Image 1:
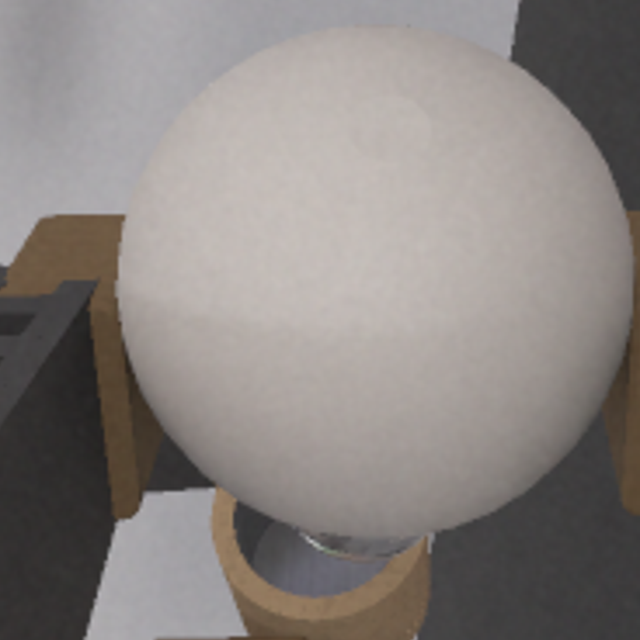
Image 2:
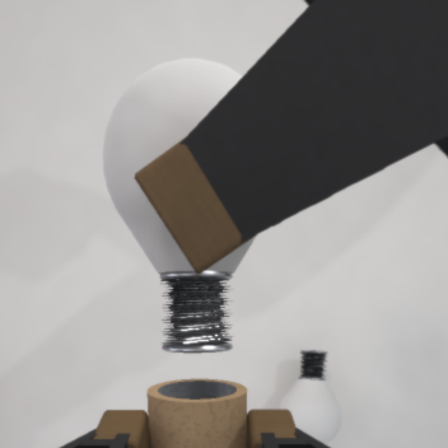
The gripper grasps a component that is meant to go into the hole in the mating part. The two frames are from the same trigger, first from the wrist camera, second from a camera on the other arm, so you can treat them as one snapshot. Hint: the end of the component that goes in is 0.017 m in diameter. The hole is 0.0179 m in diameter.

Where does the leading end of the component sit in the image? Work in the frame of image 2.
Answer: (197, 349)
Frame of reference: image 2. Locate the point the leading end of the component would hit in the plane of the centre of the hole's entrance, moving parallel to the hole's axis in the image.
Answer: (198, 384)
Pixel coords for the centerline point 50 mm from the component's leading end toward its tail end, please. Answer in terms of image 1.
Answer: (384, 198)
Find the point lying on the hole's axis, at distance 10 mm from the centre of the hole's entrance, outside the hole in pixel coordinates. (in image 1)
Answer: (312, 475)
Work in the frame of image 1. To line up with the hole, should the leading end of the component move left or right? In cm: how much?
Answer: left, 0.5 cm
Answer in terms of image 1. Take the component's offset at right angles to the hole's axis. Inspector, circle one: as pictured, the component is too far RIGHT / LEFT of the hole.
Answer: Right
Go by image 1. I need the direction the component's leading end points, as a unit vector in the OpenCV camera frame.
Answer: [-0.08, 0.54, 0.84]
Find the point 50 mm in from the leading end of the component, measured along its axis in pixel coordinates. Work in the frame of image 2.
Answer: (193, 110)
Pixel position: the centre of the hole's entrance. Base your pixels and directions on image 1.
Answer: (320, 513)
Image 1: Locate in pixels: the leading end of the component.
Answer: (363, 484)
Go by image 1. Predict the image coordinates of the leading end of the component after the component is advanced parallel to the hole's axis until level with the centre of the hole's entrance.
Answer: (367, 514)
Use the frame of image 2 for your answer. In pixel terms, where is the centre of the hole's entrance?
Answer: (197, 389)
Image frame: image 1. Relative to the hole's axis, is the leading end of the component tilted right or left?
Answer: left
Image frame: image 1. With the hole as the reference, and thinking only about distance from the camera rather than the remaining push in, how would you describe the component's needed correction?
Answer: Further from the camera
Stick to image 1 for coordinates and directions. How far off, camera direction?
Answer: 1 mm too close to the camera.
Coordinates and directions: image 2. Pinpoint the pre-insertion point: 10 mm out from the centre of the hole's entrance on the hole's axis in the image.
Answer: (196, 345)
